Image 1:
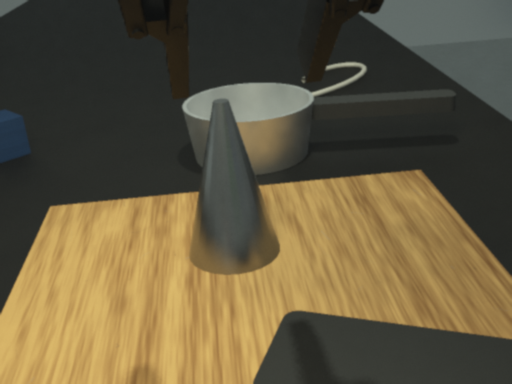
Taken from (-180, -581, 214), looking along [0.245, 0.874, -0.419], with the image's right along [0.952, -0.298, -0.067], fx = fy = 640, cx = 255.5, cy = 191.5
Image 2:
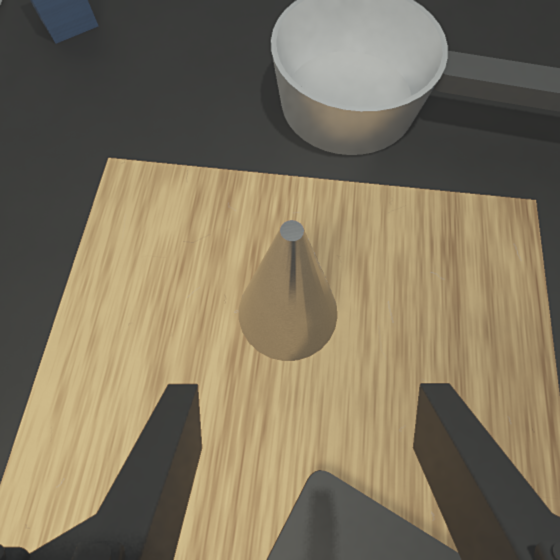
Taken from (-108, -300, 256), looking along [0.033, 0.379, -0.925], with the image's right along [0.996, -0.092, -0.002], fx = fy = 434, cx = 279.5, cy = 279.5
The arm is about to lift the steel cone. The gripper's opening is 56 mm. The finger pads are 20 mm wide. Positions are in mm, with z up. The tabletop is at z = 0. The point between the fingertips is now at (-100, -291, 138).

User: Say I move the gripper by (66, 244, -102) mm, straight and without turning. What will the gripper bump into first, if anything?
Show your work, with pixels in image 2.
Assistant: Path of the gripper's tip: (308, 417) to (353, 55)
Height above the table: 138 mm to 36 mm
After 218 mm, a finger hits the pan at (400, 103).
Answer: The pan
